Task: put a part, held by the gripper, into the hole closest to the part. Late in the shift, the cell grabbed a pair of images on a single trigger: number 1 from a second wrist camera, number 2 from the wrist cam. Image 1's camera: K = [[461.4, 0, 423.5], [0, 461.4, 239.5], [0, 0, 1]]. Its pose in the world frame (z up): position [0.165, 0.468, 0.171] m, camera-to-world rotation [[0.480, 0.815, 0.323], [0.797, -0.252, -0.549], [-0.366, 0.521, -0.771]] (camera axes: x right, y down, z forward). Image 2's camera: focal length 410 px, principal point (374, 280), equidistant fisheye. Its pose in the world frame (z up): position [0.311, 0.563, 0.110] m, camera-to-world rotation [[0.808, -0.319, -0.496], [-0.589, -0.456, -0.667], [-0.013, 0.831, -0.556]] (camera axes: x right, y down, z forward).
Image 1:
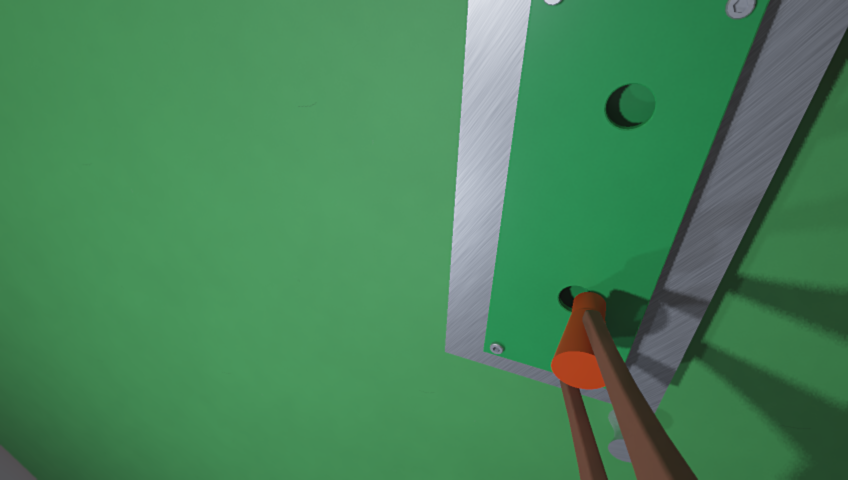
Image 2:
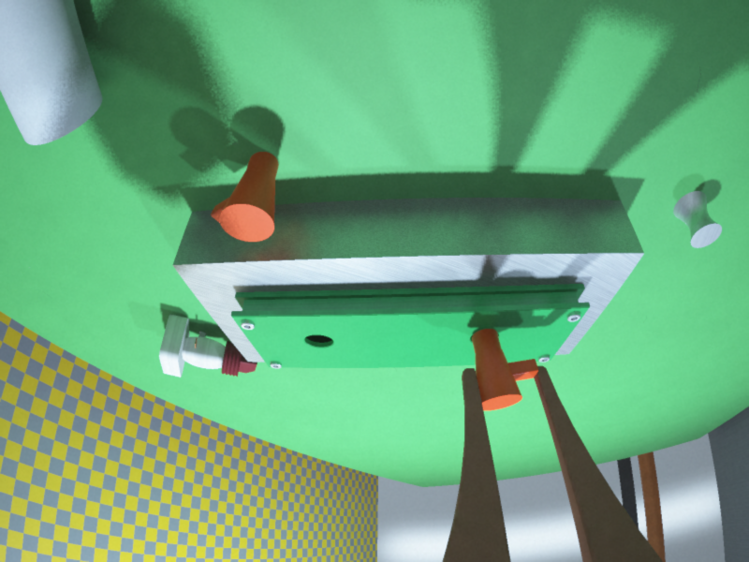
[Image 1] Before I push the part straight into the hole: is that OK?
Not yet. Tilt the part's back end 6° to the near side, pivoting on its tip. Move the part 0.44 cm left and 0.06 cm to the far side. Then guide it straight in.
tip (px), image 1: (589, 302)
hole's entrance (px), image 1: (576, 300)
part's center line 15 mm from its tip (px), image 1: (585, 335)
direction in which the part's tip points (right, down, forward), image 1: [0.35, -0.60, 0.72]
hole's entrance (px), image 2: (484, 337)
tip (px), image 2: (484, 334)
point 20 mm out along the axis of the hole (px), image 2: (489, 383)
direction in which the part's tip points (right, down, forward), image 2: [-0.08, -0.81, 0.58]
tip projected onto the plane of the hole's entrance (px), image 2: (484, 333)
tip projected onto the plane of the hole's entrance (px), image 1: (589, 301)
